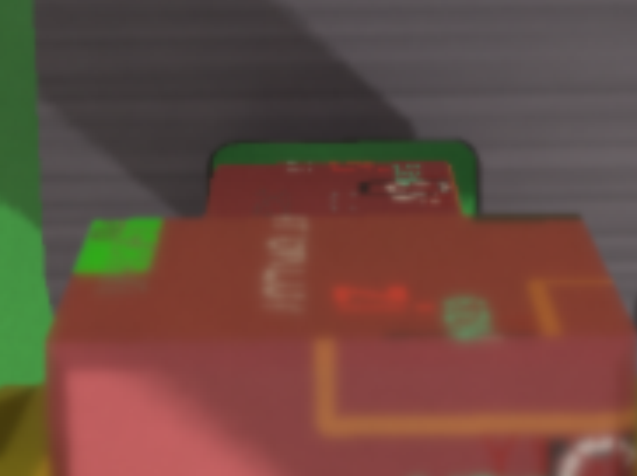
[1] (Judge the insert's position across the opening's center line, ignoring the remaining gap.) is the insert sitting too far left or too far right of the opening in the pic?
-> too far left
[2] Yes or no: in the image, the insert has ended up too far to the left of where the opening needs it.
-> Yes
